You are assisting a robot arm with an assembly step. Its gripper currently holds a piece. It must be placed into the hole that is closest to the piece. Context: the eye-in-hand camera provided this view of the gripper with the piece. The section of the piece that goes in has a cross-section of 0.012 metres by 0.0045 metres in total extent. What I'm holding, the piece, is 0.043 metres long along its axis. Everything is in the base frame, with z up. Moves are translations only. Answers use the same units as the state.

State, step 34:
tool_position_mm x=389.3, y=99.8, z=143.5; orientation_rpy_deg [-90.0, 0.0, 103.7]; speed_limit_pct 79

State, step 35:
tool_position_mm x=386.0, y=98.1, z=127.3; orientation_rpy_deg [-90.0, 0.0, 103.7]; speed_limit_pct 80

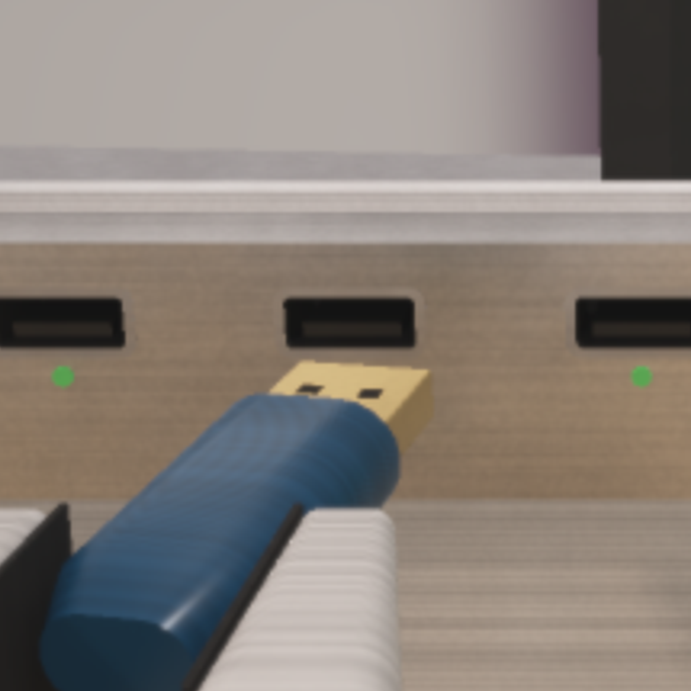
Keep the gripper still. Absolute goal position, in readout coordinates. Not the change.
x=386.0, y=98.1, z=127.3
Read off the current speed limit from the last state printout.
80%
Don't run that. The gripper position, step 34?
x=389.3, y=99.8, z=143.5
